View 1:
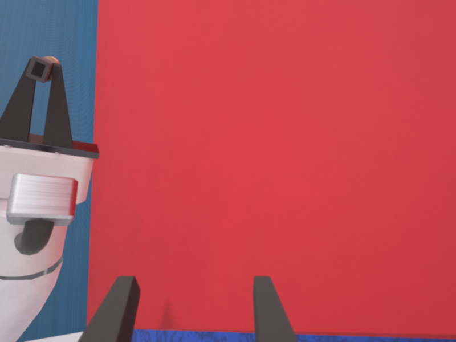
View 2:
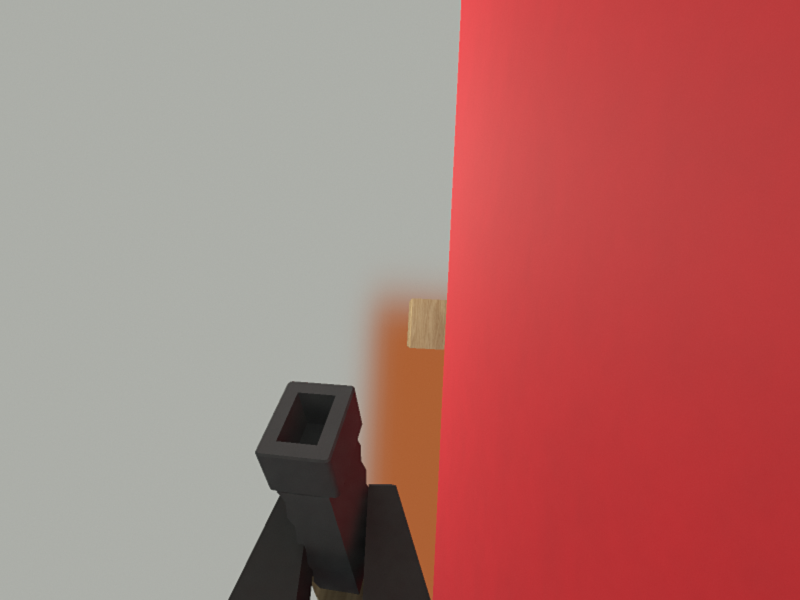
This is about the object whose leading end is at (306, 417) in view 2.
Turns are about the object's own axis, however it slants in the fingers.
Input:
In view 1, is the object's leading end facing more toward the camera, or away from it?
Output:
toward
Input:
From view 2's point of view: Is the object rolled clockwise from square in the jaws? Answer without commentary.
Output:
yes
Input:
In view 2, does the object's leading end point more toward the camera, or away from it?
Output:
toward
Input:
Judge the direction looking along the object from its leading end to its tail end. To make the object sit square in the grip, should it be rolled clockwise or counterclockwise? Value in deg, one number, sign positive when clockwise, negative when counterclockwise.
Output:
-11
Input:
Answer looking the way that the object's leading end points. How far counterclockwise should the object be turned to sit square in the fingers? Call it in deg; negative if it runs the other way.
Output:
-11
